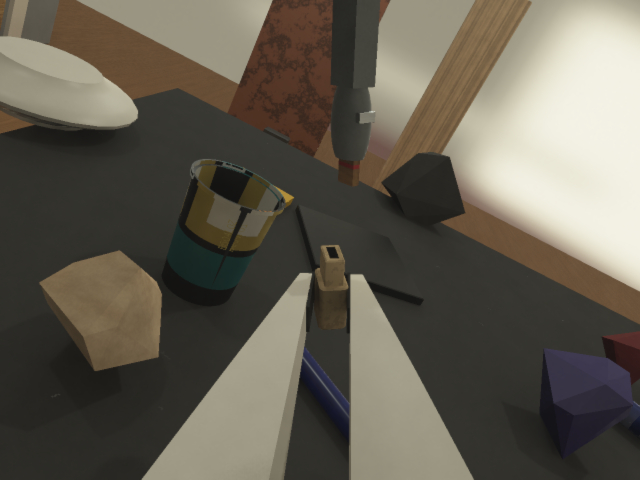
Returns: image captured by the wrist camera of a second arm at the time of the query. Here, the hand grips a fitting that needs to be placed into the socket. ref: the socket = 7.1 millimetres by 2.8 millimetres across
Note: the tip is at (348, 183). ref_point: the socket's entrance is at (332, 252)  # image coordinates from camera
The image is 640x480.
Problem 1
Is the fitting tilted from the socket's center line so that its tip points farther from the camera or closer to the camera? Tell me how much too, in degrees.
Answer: Closer, 5 degrees
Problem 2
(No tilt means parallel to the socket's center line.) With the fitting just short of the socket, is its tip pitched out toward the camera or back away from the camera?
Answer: Out toward the camera
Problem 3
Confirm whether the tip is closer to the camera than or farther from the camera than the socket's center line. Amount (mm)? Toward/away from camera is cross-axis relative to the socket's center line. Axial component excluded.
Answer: Farther, 5 mm
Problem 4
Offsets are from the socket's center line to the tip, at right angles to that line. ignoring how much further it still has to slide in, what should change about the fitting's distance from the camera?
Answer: make it closer
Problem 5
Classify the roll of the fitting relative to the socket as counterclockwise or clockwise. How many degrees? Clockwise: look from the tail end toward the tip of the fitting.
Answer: Counterclockwise, 27 degrees
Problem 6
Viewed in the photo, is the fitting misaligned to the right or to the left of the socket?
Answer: Right
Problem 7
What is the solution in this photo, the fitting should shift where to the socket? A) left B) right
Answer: A
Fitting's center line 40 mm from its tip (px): (354, 34)
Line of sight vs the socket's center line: 61 degrees
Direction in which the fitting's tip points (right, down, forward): [-0.02, 0.92, 0.39]
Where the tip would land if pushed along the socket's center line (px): (344, 244)
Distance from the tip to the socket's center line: 6 mm
